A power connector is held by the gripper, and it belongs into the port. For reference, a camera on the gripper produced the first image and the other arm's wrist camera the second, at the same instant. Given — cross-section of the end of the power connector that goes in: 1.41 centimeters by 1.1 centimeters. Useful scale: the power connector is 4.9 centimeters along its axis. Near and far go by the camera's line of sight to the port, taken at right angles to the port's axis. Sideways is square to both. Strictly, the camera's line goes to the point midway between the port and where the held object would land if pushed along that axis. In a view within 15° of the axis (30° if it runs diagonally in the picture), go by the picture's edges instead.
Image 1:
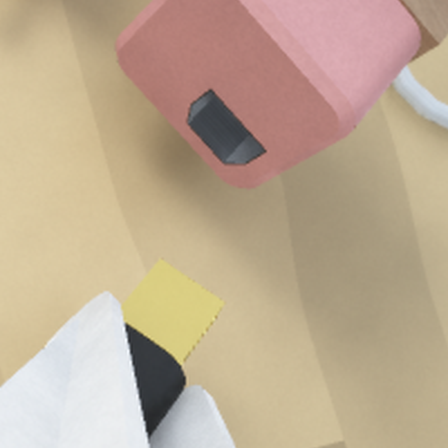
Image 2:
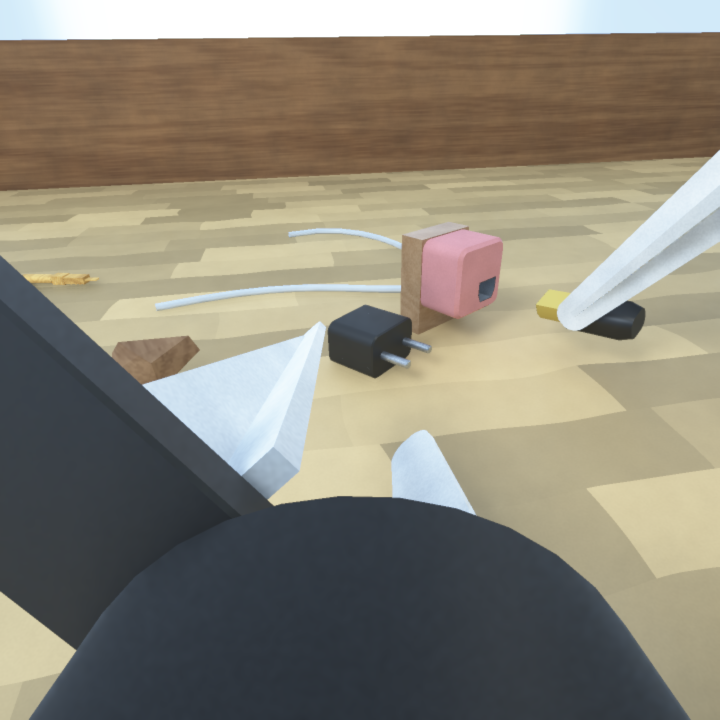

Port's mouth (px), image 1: (221, 132)
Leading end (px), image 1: (185, 295)
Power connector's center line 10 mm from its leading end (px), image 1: (156, 331)
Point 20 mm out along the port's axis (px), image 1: (160, 198)
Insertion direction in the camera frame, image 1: [0.59, -0.67, 0.45]
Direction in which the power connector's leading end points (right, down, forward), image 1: [0.54, -0.65, 0.54]
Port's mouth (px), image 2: (486, 289)
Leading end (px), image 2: (543, 304)
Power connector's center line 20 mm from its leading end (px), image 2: (578, 311)
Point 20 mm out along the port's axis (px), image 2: (517, 299)
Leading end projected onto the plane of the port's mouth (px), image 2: (502, 291)
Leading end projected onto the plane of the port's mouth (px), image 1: (261, 204)
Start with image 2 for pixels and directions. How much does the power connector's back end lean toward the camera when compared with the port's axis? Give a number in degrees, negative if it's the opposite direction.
2
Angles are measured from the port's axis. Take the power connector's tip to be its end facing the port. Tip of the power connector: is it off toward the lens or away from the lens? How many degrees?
Away from the lens, 2°
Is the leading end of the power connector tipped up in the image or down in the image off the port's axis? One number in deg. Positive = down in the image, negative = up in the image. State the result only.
6
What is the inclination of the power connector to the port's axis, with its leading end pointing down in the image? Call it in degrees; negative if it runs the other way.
6
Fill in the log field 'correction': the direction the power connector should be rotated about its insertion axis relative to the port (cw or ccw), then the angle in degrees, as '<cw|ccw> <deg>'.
cw 21
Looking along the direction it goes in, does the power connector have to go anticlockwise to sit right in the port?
No
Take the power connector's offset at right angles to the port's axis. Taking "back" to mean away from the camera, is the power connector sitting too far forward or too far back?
too far back
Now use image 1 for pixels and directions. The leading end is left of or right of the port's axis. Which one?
Right
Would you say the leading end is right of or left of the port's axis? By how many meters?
Right, 0.015 m
